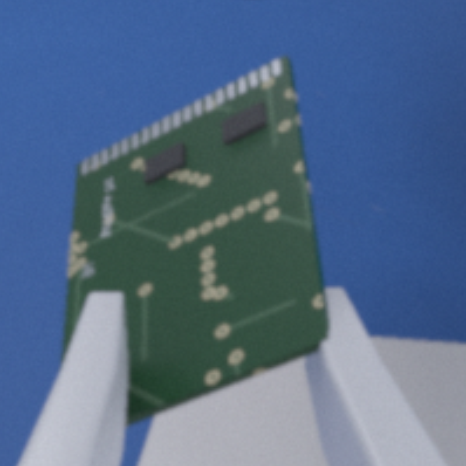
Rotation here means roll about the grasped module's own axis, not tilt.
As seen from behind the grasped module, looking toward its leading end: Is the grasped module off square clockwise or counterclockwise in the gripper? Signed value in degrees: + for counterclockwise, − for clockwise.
30.7
